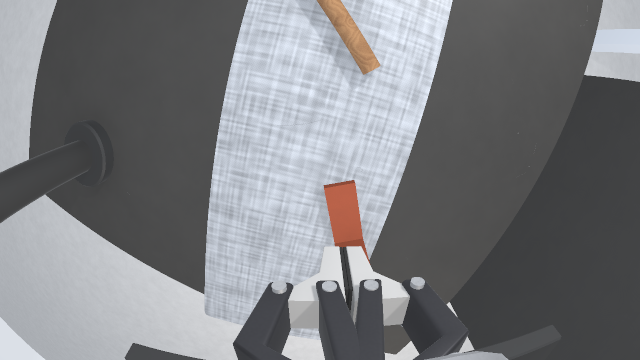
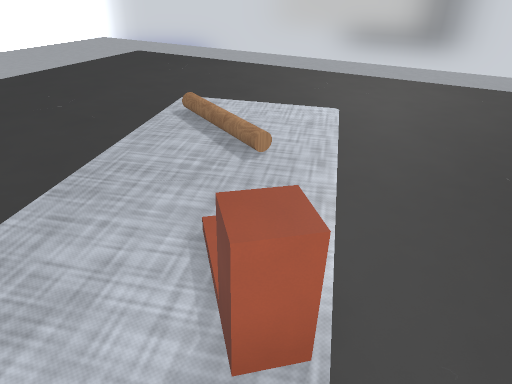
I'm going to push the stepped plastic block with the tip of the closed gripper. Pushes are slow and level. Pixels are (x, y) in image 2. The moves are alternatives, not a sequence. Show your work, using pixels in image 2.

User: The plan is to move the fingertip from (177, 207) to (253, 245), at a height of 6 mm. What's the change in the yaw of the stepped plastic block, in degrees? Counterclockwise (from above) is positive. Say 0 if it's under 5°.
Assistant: Center of mass: (257, 272)
Looking along the push, its line passes 36 mm left of the center of mass.
Pushing on the left turns it clockwise.
Answer: -20

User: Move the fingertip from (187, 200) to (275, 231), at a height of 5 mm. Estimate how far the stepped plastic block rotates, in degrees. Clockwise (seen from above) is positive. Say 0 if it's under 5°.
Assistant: Center of mass: (257, 272)
Looking along the push, its line passes 59 mm left of the center of mass.
Pushing on the left turns it clockwise.
Answer: 21
